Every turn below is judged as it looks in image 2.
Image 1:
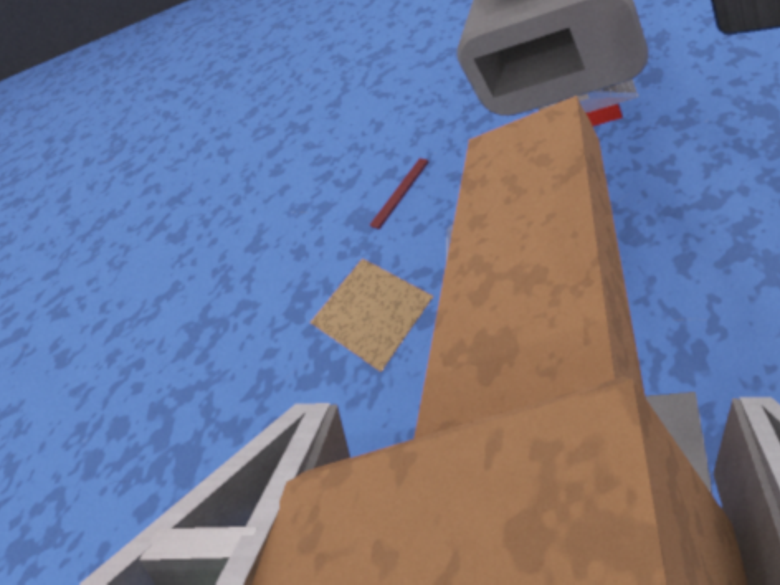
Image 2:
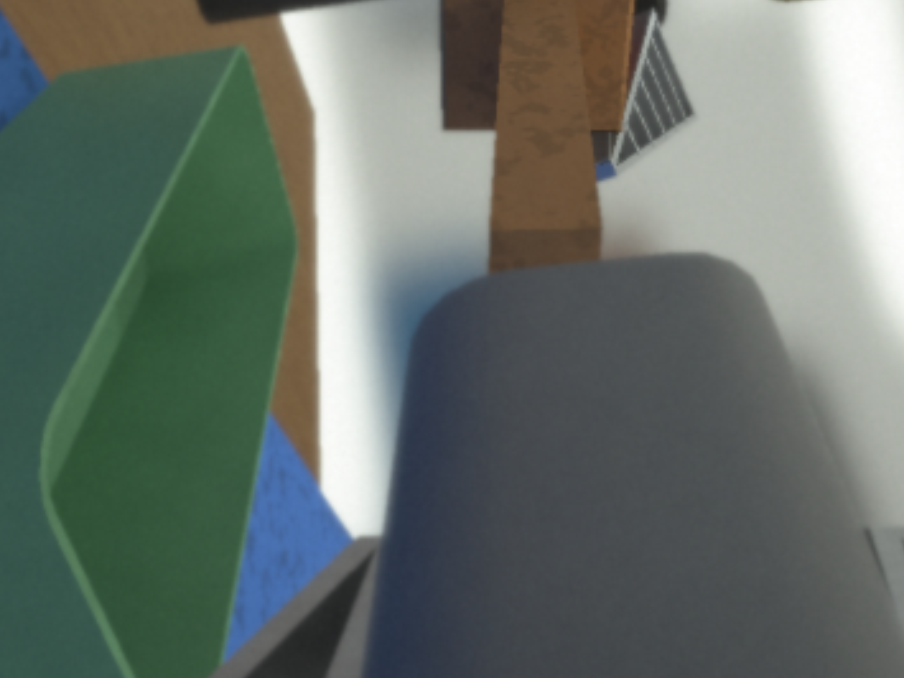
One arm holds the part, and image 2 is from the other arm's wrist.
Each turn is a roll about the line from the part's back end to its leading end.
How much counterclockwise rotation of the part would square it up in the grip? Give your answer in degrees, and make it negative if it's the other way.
26
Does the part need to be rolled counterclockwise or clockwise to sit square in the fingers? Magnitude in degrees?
26 deg counterclockwise
